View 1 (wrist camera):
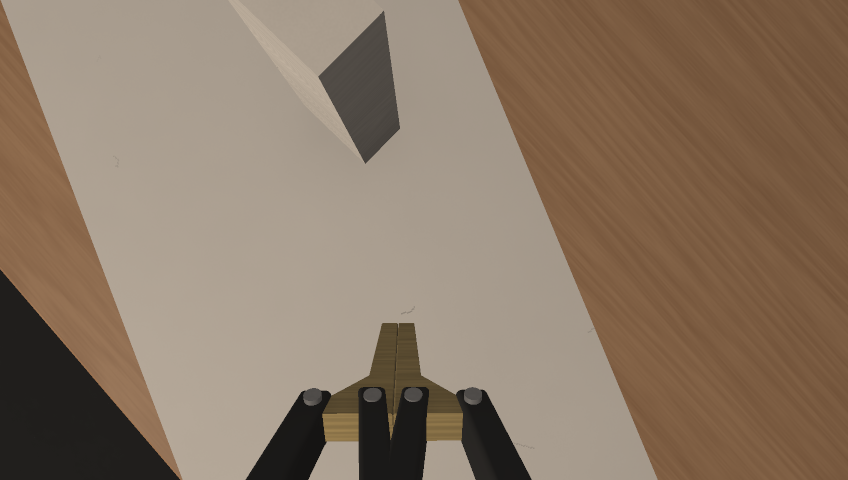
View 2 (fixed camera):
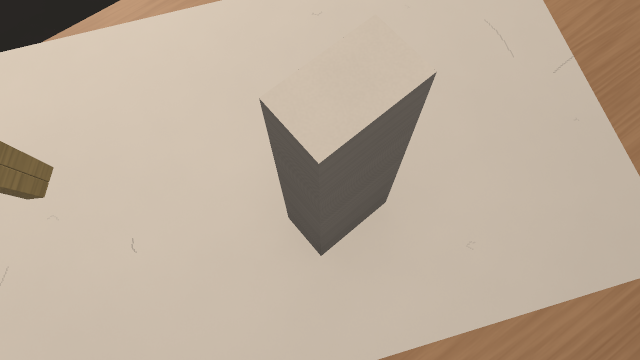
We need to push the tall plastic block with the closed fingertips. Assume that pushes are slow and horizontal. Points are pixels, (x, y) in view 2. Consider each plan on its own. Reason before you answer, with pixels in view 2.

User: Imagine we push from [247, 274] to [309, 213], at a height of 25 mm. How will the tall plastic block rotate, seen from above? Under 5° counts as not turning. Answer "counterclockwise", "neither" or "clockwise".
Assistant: Center of mass: [341, 165]
Looking along the push, its line passes 3 mm left of the center of mass.
That leaves almost no lever to turn it.
Answer: neither

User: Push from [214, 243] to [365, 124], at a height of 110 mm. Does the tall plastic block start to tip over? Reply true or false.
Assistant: Center of mass: [341, 165]
The push is 110 mm up, and the edge of the base is 22 mm past the center of mass.
Tipping takes table friction over about 0.2, and most tables have more.
Answer: true
